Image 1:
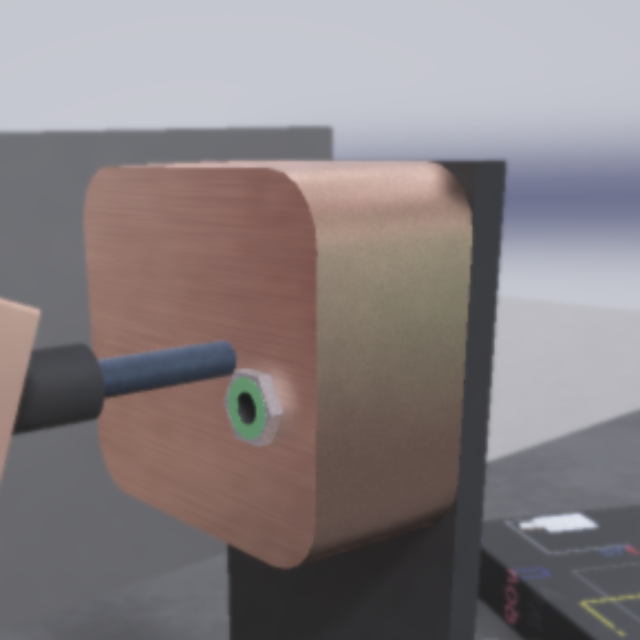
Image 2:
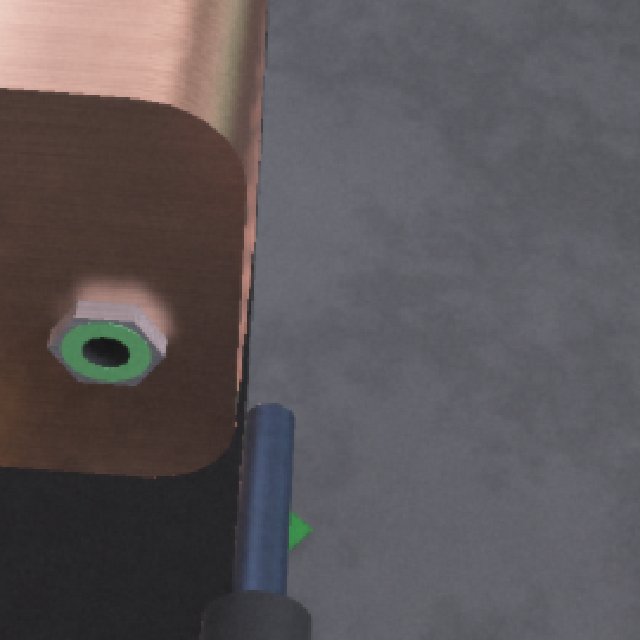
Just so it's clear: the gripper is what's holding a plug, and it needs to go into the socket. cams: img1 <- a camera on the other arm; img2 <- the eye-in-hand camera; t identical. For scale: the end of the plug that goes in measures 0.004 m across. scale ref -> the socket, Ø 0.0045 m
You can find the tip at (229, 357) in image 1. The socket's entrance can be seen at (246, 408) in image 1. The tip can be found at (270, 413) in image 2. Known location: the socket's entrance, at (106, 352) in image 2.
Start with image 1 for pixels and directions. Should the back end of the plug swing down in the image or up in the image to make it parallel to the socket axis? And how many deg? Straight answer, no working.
0 deg
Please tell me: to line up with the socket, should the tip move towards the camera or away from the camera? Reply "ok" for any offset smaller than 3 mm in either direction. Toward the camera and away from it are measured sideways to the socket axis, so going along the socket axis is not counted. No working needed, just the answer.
away
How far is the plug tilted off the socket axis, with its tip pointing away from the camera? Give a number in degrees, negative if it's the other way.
1
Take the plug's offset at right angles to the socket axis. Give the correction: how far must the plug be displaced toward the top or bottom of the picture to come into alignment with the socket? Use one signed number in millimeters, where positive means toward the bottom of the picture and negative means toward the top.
+6.3 mm
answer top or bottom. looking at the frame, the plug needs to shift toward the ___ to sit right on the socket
bottom
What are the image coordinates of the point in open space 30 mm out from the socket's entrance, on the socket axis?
(38, 449)
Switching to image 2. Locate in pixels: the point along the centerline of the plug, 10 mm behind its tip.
(263, 522)
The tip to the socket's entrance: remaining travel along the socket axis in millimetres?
13.3 mm
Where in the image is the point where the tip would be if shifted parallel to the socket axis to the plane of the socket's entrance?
(280, 287)
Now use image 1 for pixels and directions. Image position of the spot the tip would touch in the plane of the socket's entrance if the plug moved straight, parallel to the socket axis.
(322, 342)
